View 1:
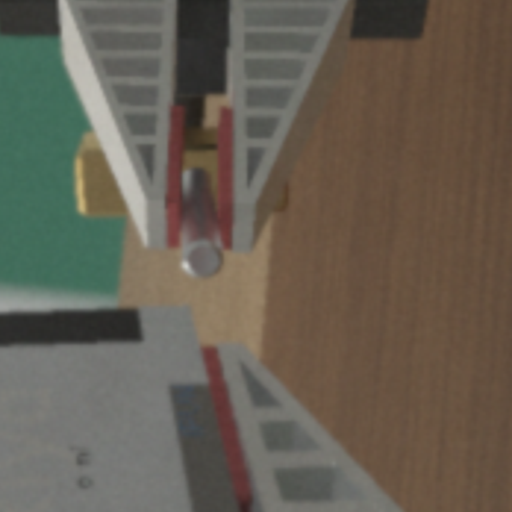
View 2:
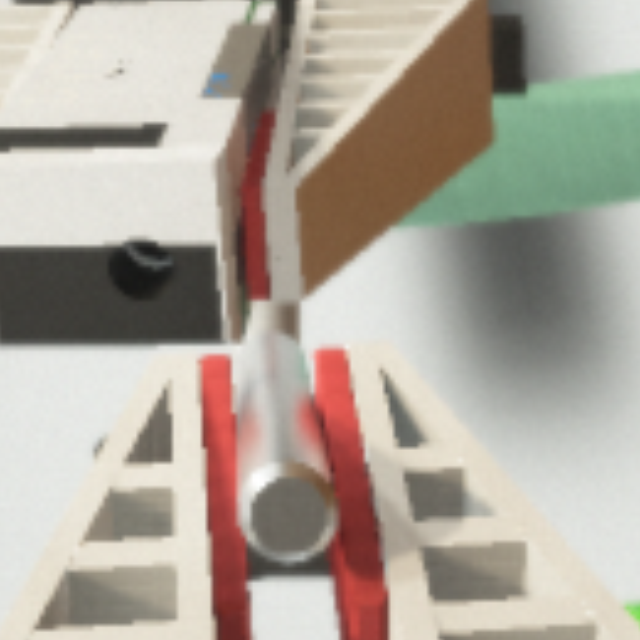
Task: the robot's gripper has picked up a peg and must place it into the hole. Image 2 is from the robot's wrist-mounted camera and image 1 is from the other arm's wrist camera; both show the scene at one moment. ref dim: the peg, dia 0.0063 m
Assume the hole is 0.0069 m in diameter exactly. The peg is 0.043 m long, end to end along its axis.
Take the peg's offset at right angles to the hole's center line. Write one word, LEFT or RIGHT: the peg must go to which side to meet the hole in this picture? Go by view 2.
LEFT
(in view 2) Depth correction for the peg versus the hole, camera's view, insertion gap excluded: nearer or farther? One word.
farther
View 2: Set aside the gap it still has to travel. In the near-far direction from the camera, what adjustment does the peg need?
Move it farther from the camera.
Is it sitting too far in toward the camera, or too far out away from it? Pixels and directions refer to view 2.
Too far in toward the camera
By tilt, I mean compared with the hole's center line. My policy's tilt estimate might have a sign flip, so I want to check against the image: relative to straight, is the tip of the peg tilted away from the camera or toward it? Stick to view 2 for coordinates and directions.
The tip is tilted away from the camera.
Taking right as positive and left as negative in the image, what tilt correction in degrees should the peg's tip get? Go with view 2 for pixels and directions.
2.3°
